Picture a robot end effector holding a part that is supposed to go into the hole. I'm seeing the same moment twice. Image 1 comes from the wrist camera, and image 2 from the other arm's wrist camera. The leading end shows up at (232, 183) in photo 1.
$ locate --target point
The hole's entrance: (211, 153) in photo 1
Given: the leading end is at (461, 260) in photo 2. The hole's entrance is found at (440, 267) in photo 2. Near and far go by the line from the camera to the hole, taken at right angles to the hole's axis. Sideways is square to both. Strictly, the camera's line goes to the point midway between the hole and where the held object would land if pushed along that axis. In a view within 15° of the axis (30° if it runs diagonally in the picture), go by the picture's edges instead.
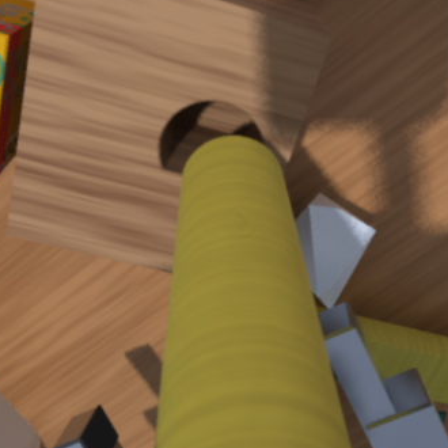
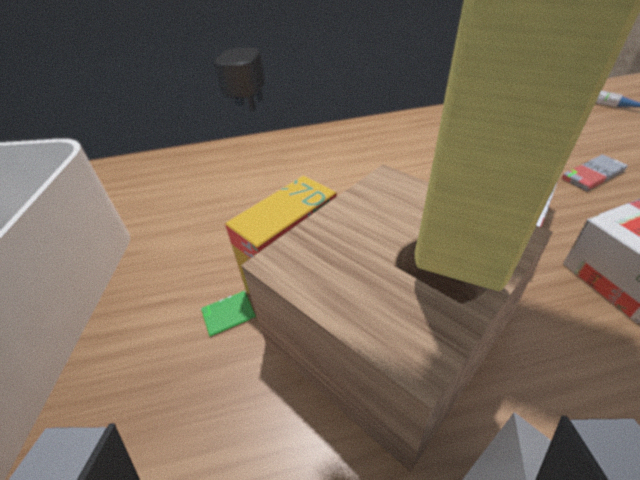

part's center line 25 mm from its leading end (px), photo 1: (235, 227)
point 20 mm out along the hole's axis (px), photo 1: (209, 181)
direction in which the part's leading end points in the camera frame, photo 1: [-0.05, -0.48, 0.88]
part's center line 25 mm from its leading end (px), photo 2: (483, 195)
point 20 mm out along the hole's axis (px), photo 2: (451, 223)
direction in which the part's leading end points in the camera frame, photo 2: [0.03, 0.72, 0.69]
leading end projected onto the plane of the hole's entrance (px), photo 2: (455, 282)
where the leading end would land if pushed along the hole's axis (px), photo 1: (232, 168)
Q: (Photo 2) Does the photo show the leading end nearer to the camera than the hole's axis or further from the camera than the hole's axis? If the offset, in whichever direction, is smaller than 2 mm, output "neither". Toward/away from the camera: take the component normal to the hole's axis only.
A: nearer
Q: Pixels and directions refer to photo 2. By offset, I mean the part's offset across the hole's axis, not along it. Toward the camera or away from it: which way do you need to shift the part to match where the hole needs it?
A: Away
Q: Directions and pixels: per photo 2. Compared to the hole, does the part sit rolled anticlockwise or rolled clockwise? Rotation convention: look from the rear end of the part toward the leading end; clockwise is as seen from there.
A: anticlockwise
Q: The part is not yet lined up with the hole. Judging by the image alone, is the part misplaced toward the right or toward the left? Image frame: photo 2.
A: Toward the right
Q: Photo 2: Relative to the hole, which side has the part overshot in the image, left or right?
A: Right
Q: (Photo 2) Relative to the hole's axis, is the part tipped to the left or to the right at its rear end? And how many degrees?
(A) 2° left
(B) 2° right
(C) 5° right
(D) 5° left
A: B
